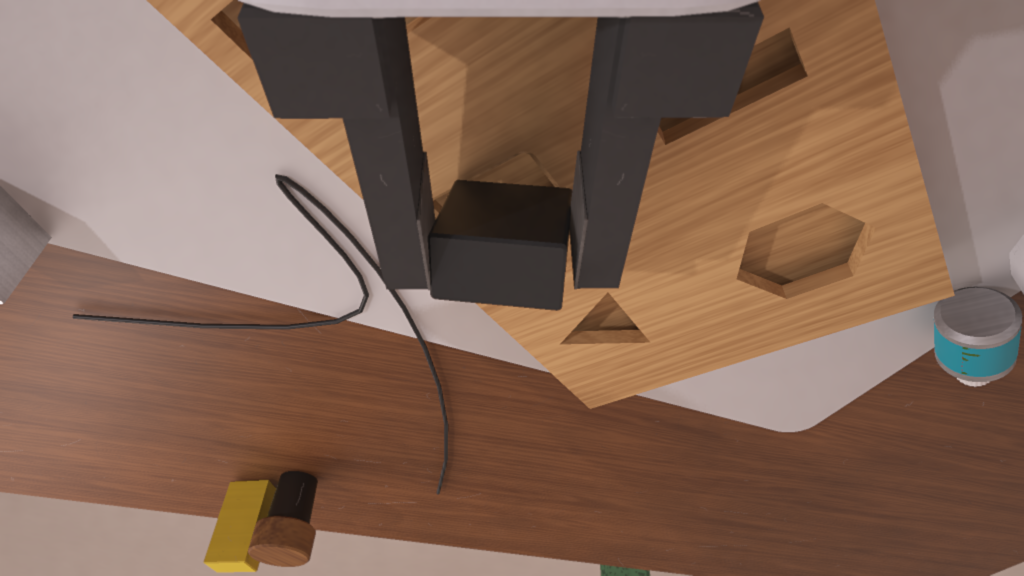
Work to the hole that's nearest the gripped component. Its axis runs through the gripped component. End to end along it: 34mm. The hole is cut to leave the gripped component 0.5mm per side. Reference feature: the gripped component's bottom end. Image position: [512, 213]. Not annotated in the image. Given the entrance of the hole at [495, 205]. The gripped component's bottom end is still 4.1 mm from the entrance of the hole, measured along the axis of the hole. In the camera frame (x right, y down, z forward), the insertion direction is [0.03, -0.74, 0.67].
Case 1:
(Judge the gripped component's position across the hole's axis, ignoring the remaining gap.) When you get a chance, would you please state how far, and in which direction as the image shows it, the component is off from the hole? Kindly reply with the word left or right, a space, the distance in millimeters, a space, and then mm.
right 5 mm
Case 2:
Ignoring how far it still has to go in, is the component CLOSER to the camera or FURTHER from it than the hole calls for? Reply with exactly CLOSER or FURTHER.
CLOSER
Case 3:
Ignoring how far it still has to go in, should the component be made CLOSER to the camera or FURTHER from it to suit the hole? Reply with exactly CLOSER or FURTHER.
FURTHER
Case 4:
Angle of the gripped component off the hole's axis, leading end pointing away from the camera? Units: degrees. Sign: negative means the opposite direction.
16
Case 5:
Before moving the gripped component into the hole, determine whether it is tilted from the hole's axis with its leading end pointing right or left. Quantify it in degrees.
6° right
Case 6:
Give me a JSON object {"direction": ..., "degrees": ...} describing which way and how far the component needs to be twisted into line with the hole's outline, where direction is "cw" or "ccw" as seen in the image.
{"direction": "ccw", "degrees": 35}
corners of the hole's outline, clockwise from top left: [428, 207], [526, 155], [564, 202], [469, 248]
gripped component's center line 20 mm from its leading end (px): [503, 246]
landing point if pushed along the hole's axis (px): [512, 204]
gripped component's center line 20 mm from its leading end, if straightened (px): [510, 263]
